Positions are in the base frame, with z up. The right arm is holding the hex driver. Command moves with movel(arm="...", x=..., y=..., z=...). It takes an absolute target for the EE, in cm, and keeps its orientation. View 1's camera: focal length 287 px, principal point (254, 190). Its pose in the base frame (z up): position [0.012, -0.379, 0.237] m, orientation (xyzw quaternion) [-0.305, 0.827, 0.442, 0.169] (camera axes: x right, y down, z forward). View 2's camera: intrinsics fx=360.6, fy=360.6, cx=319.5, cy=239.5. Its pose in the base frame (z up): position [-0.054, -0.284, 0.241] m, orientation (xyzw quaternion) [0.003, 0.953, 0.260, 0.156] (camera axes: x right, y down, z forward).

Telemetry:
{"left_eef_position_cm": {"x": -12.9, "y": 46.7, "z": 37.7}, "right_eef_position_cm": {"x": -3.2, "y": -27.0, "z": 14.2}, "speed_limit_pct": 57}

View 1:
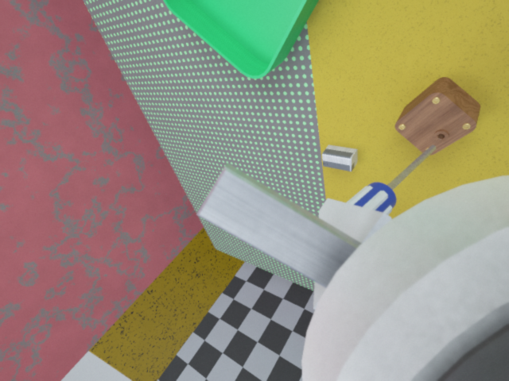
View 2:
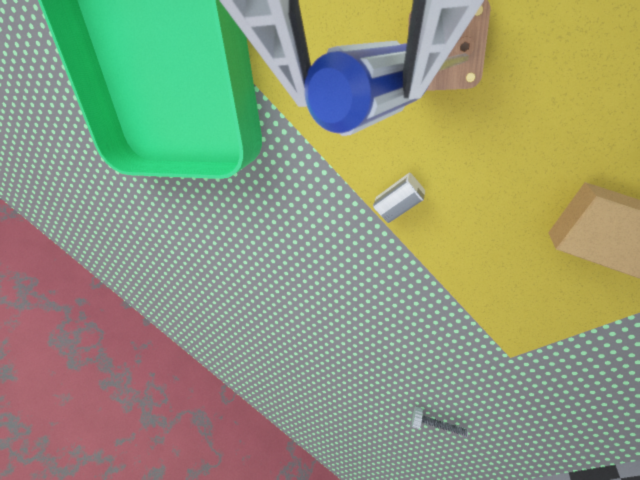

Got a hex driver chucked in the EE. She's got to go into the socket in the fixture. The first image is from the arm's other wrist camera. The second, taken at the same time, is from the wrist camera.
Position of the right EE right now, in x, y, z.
{"x": -3.2, "y": -27.0, "z": 14.2}
